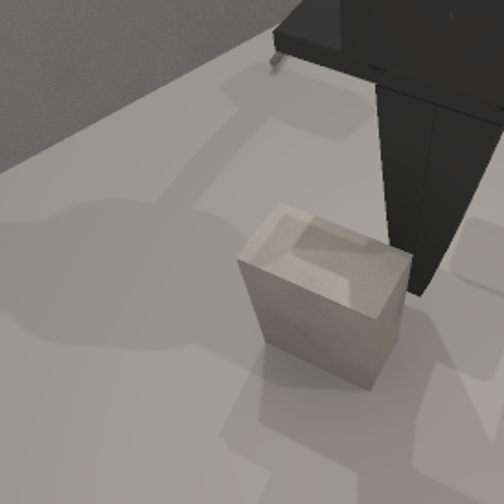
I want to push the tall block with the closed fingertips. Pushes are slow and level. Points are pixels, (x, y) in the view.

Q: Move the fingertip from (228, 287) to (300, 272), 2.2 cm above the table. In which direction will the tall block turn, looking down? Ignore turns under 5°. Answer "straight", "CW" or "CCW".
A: CW
